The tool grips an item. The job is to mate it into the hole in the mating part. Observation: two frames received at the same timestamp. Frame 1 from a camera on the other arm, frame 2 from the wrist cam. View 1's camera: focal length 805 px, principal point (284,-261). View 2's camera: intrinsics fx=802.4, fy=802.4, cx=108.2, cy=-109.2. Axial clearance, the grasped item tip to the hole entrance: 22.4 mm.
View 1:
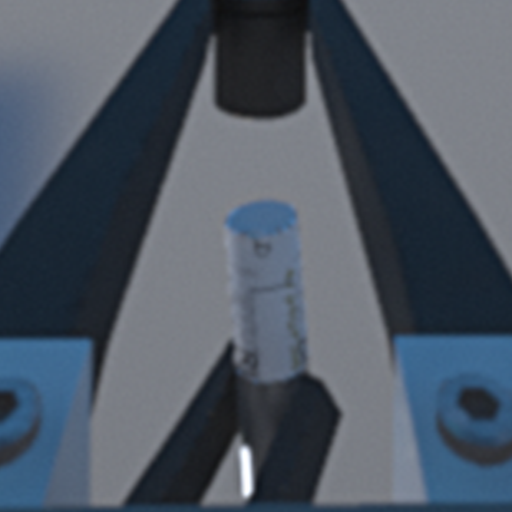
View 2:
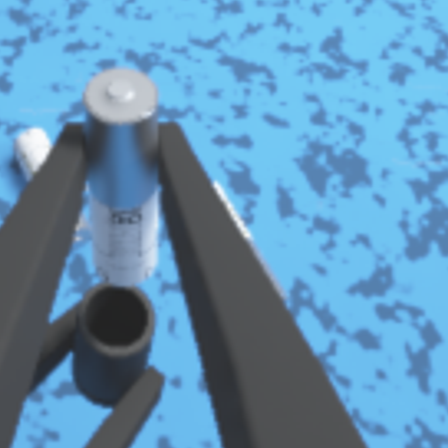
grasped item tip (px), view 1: (261,216)
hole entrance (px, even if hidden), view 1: (260,100)
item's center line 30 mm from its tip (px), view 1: (273,379)
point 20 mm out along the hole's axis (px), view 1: (259,203)
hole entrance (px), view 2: (116,315)
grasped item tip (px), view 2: (124,257)
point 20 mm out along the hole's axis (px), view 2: (124,263)
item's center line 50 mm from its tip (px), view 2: (120,93)
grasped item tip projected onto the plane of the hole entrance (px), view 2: (115,315)
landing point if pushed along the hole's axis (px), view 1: (261,101)

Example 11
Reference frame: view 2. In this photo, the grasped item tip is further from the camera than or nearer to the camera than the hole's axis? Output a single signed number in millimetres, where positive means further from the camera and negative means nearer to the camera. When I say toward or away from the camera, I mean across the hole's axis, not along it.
0

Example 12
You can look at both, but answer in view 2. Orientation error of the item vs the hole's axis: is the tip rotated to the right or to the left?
right

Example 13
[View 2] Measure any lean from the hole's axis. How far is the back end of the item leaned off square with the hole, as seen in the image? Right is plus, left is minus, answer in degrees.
-6.2°

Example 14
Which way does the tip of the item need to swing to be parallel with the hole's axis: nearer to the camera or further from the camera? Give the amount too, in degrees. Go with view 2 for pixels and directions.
nearer, 1.1°

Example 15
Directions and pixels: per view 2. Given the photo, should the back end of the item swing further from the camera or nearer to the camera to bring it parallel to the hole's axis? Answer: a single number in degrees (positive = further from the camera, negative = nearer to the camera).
+1.1
